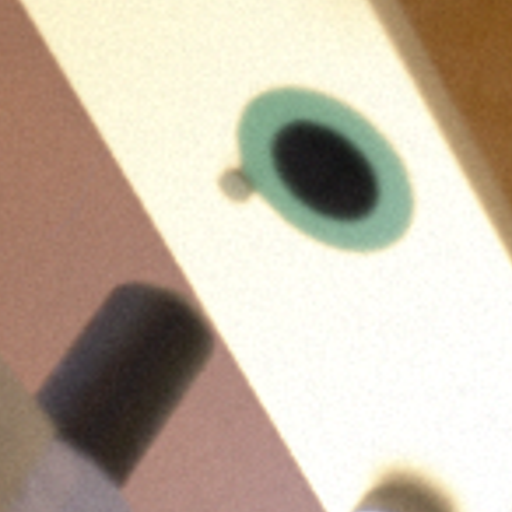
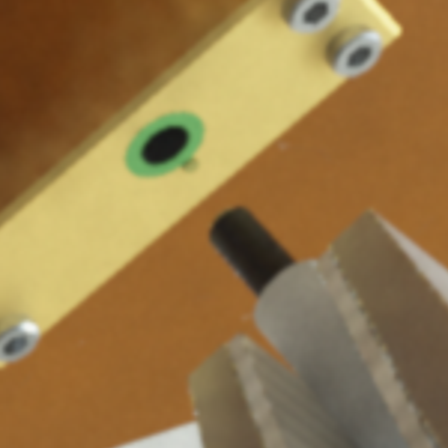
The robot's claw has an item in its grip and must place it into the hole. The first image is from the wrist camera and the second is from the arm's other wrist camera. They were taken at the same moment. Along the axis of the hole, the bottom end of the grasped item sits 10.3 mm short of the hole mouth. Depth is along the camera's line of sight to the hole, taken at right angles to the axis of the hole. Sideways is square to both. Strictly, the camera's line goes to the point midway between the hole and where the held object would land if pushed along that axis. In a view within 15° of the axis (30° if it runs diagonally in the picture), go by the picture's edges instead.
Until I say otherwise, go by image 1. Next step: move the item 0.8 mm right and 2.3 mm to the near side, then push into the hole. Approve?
No. Swing the item's back end 6.7° left and 2.4° to the near side, pivoting on its tip. Then make that move, and push it straight in.

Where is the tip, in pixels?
(169, 313)

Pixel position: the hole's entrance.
(325, 171)

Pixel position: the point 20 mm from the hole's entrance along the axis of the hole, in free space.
(74, 442)

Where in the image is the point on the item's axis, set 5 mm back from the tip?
(112, 392)

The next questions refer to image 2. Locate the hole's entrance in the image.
(165, 145)

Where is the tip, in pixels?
(225, 222)

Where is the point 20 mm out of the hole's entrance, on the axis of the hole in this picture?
(262, 290)

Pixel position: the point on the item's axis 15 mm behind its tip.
(318, 326)

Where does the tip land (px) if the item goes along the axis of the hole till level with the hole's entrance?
(177, 151)

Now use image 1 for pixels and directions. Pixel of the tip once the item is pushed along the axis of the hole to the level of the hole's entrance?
(292, 181)
